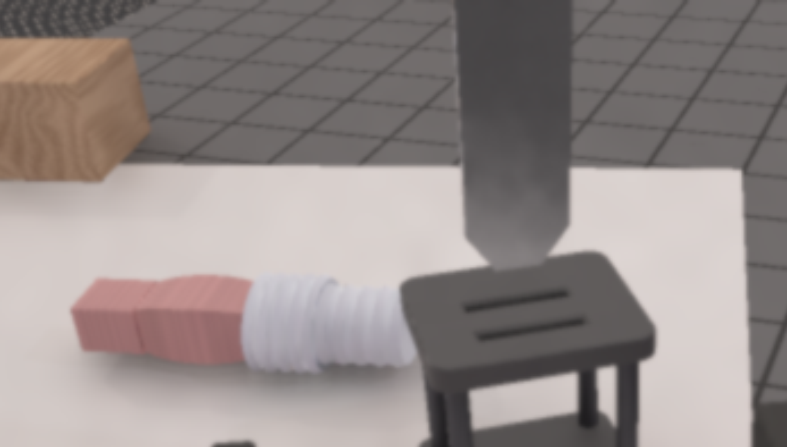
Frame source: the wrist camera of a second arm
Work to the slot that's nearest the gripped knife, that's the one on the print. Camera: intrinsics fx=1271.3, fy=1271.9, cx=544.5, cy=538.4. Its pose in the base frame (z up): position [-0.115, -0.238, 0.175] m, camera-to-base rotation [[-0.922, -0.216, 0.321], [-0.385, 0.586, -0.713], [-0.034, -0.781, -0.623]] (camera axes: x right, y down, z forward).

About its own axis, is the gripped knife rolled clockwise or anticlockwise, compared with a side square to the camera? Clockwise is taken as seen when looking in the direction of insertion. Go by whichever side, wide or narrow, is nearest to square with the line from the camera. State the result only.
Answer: anticlockwise
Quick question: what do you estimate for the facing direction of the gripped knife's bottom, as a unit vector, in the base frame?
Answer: [0.06, -0.07, -1.00]
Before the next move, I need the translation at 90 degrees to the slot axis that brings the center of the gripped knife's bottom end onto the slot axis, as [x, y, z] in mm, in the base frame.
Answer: [-1.8, -1.2, 0.0]
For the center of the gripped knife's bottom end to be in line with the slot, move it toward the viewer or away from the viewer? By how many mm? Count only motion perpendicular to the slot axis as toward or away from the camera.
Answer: 0.3 mm away
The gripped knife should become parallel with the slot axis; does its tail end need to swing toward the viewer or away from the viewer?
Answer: away
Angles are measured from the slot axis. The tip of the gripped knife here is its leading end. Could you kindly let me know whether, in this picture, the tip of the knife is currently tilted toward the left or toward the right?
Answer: The tip is tilted toward the left.
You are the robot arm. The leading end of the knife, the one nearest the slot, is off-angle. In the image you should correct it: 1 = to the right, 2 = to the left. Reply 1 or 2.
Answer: 1
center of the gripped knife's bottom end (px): [518, 266]
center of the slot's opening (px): [532, 327]
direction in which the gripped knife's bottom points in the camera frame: [0.00, 0.73, 0.69]
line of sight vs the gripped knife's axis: 59°
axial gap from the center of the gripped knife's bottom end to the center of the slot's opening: 13.7 mm
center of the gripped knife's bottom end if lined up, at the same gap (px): [529, 265]
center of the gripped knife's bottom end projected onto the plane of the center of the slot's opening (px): [521, 328]
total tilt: 5°
